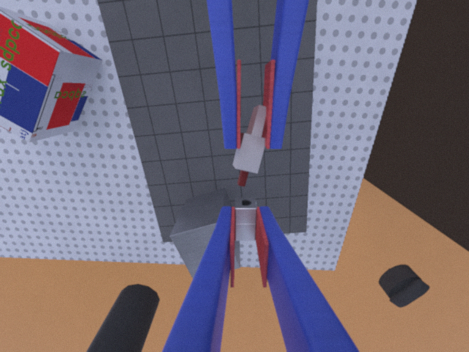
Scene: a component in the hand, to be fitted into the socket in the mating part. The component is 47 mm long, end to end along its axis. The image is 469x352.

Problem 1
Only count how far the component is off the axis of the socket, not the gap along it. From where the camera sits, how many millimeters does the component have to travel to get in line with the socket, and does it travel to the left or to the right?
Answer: 3 mm, to the right
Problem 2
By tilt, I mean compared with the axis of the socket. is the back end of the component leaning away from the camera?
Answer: yes
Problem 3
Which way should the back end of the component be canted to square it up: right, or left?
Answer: It should be canted left.
